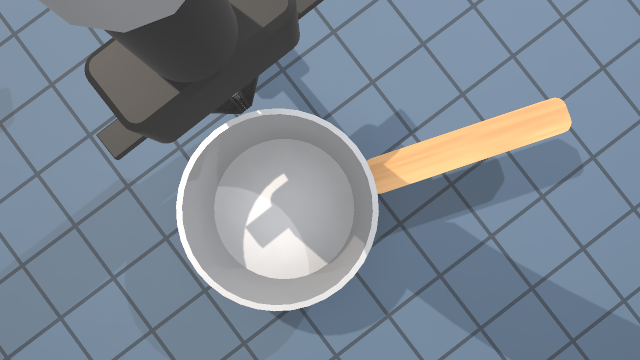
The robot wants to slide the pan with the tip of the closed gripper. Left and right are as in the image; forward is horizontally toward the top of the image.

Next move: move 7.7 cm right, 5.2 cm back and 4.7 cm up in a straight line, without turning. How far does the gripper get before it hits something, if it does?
About 0.9 cm
